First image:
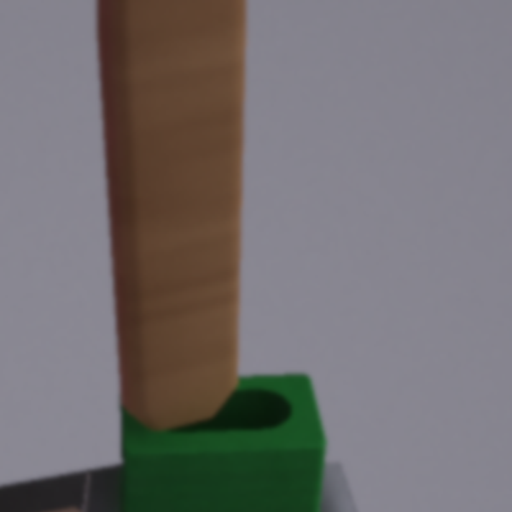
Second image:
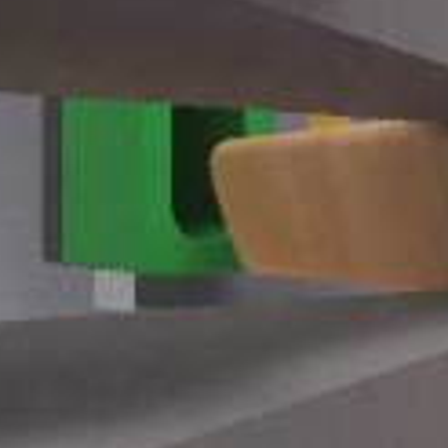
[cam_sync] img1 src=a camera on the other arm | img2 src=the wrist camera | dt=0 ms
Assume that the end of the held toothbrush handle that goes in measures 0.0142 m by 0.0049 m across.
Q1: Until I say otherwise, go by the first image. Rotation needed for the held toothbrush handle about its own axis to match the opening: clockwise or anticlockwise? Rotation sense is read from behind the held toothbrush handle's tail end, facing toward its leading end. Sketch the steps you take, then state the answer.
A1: Across its leading end, its midline runs from [146, 425] to [213, 408]
Matched to the opening, that would run from [144, 418] to [216, 415]
So it's rolled about 18° anticlockwise
So: clockwise

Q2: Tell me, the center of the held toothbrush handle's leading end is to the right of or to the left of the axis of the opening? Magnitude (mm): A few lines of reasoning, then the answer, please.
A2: Leading end at [180, 417], opening at [219, 410]
Gap along the axis ≈ 1.1 mm
Pushed straight in, it lands at [180, 424]
Its miss has a component of 38.9 px to the left
Scale that way ≈ 8.44 px/mm
Offset = 38.9 / 8.44 = 4.6 mm
So: left, 4.6 mm

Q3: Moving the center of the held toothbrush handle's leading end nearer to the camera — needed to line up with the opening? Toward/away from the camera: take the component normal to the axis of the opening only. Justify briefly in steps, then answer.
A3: The first image: leading end at [180, 417], opening at [219, 410]
The second image: leading end at [234, 206], opening at [209, 161]
Let g be the gap along the axis, d the offset away from the first image's camera, and s the offset to the right in the first image
s ≈ -4.6 mm
In the first image it looks -0.9 mm out along the axis: 0.79 g + 0.61 d + 0.01 s = -0.9
In the second image it looks 1.9 mm out along the axis: 0.3 g - 0.93 d + 0.21 s = 1.9
Solving: g = 1.0 mm, d = -2.7 mm
So: no
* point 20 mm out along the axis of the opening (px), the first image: [223, 263]
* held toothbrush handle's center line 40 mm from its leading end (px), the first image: [173, 81]
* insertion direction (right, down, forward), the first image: [0.04, 0.75, 0.65]
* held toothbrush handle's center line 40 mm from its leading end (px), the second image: [397, 206]
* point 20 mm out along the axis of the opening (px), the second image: [276, 152]
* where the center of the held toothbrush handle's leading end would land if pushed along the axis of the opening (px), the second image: [231, 206]

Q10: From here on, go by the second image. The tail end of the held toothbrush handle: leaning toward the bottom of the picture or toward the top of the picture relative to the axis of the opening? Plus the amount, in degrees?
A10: down, 1 degree
